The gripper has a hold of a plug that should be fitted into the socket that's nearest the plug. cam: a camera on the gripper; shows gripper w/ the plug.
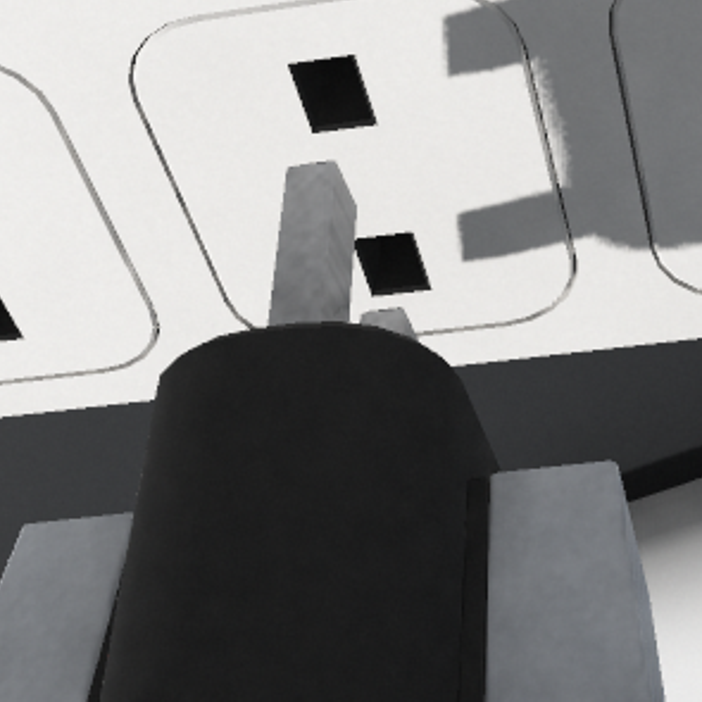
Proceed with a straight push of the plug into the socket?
No. Swing the plug's rear end 3 degrees left and 8 degrees toward the camera, pivoting on its tip. Then slide it straight in.
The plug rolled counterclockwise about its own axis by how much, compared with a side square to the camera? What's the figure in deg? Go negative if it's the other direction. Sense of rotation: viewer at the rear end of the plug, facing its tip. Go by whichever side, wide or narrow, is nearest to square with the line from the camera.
+17
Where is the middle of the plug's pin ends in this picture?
(359, 257)
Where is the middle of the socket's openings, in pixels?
(364, 183)
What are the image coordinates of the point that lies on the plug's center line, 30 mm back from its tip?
(332, 647)
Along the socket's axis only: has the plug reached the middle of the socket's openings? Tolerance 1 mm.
no
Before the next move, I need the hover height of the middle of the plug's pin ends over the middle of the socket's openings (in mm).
8.5 mm
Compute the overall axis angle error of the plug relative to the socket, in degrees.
8 degrees
